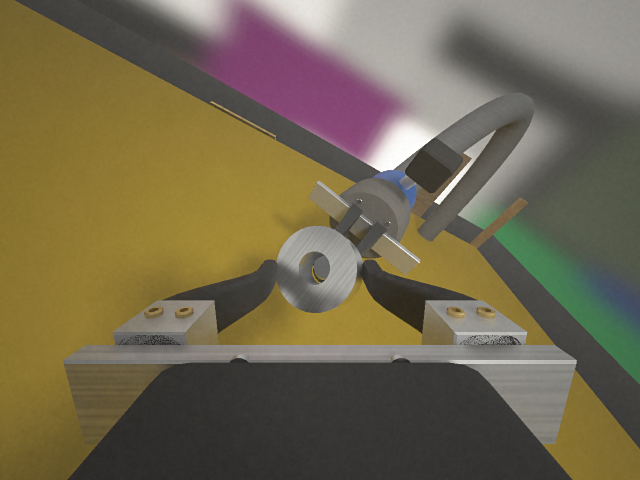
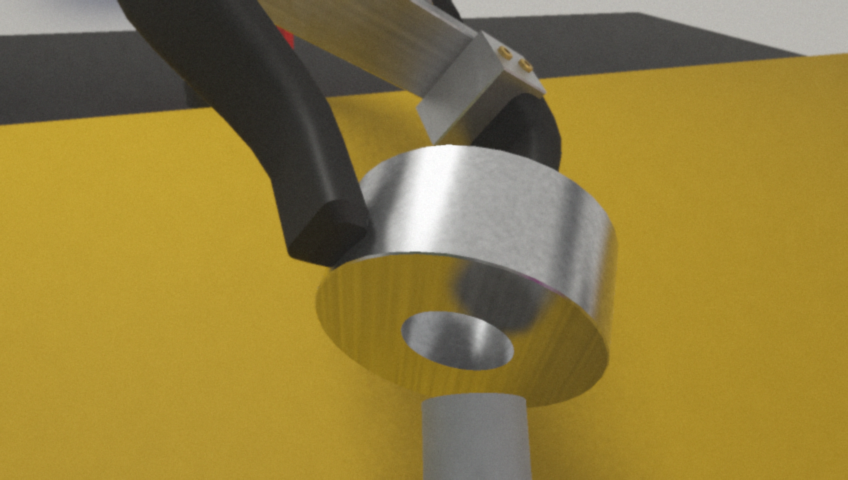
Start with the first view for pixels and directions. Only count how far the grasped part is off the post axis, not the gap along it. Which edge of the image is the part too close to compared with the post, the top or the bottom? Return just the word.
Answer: bottom
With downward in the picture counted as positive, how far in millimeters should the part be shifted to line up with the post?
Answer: -3.1 mm
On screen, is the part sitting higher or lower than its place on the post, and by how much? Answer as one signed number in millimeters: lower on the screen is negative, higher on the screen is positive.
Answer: -3.1 mm
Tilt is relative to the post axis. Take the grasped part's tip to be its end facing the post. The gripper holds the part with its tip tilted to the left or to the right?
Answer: The tip is tilted to the right.
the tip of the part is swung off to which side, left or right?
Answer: right
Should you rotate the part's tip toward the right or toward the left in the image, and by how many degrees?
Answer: Toward the left, 20°
